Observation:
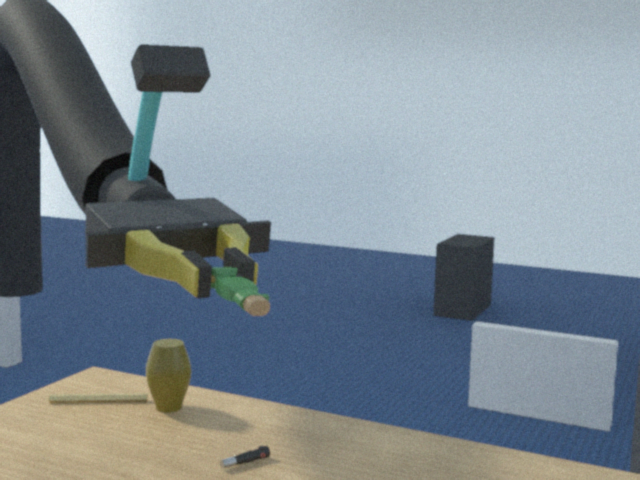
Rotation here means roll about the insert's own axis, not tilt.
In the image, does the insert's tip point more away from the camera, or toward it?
toward
